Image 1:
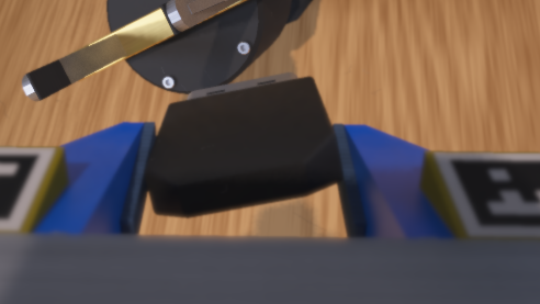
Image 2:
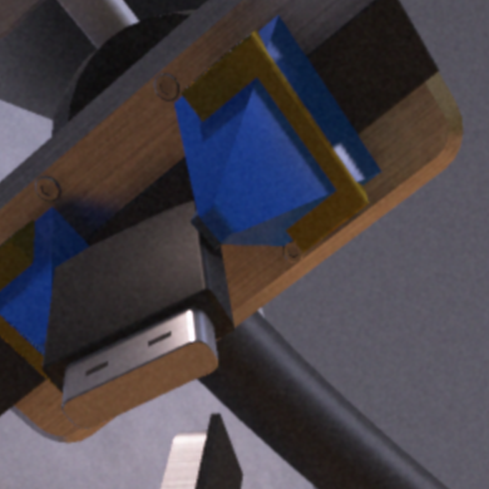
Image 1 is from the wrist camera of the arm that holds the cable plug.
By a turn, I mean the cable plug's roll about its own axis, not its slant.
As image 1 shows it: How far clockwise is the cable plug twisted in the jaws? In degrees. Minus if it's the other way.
-12
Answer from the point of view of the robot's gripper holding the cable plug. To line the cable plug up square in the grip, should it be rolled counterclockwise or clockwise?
Clockwise
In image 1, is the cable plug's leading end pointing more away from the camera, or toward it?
Away
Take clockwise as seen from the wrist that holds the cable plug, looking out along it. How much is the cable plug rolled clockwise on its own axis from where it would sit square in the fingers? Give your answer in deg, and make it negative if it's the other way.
-12
